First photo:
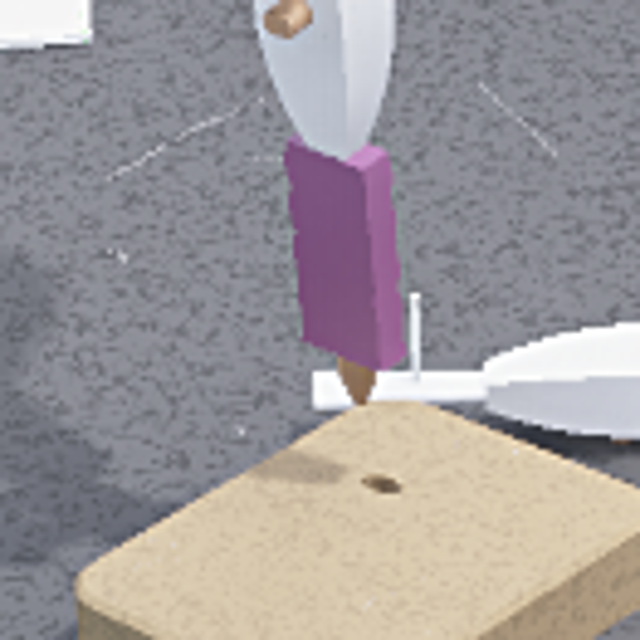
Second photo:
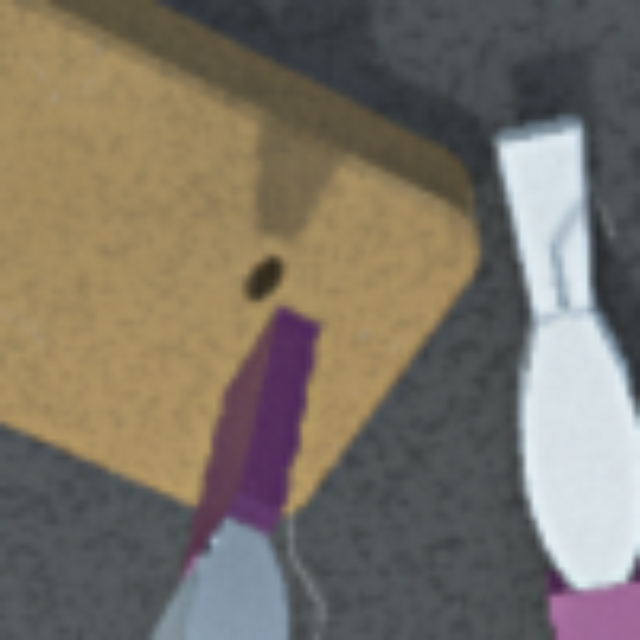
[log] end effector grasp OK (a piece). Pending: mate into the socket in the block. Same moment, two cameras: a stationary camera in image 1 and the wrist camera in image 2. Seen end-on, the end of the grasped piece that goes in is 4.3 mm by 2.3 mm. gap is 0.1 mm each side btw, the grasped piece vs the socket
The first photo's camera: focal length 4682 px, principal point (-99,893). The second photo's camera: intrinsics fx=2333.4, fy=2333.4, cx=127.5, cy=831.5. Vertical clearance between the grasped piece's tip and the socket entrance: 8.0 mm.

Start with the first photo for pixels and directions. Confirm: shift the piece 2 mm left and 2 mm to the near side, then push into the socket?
No. That move goes the wrong way. Swing the piece's tail end 2.4 degrees right and 7.1 degrees to the far side, pivoting on its leading end. Twist it 2.3 degrees clockwise, as seen from its tail end. Shift the piece 2 mm right and 2 mm to the near side. Then push it straight in.
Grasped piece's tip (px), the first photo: (359,402)
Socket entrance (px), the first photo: (382,484)
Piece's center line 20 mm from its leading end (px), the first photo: (343,226)
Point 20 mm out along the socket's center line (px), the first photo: (376,296)
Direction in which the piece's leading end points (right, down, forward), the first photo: [0.14, 0.73, 0.67]
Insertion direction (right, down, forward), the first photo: [0.09, 0.81, 0.58]
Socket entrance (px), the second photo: (264,279)
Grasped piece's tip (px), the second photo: (281,314)
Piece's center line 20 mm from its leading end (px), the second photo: (248,470)
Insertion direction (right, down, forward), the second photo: [0.03, -0.73, 0.68]
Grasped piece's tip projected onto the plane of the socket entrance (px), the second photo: (280,255)
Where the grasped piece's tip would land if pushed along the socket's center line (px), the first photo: (361,475)
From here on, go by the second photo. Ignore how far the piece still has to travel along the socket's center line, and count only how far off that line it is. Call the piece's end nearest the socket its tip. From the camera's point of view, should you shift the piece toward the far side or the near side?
The far side
